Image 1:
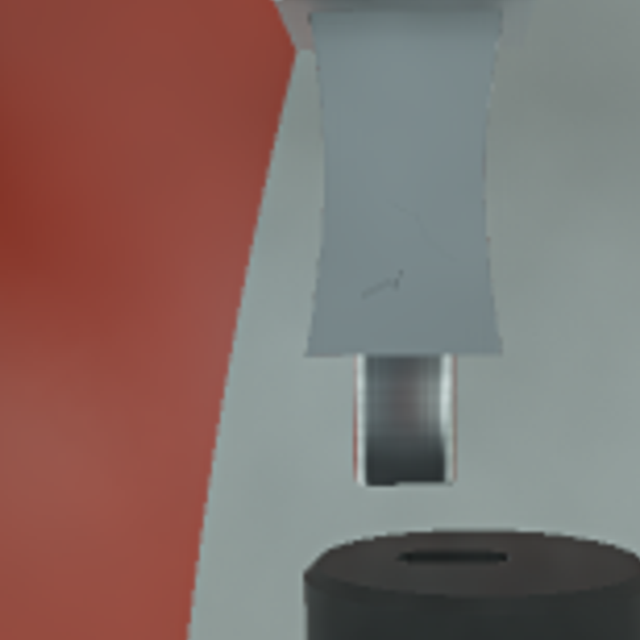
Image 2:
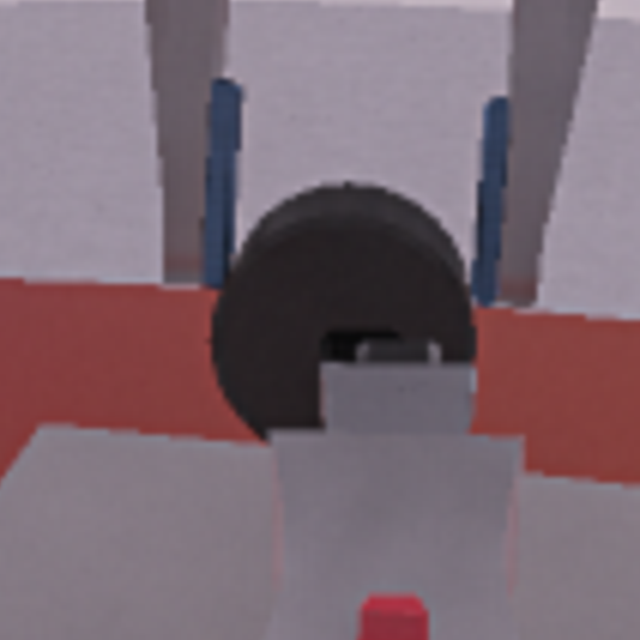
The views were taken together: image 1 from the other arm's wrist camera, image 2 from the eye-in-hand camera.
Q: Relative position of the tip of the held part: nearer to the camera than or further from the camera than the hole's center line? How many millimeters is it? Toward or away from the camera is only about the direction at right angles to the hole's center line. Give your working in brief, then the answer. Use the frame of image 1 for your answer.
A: Image 1: tip at (405, 482), hole at (453, 556)
Image 2: tip at (398, 356), hole at (362, 350)
Let g be the gap along the axis, d the offset away from image 1's camera, and s the offset to the right in image 1
s ≈ -3.8 mm
In image 1 it looks 5.7 mm out along the axis: 0.98 g + 0.2 d = 5.7
In image 2 it looks 0.2 mm out along the axis: 0.32 g + 0.94 d + 0.09 s = 0.2
Solving: g = 6.1 mm, d = -1.5 mm
Answer: nearer, 1.5 mm
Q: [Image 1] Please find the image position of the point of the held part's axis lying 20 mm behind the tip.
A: (404, 222)
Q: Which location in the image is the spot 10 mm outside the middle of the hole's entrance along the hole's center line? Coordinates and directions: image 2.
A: (359, 382)
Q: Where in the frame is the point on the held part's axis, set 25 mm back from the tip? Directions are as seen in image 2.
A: (396, 452)
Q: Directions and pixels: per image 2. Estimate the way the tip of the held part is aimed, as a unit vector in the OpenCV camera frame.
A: [0.03, -0.46, 0.89]
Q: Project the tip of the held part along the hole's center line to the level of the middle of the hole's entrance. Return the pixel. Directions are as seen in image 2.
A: (398, 337)
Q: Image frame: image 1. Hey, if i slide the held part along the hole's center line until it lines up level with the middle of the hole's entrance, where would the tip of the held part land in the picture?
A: (405, 560)
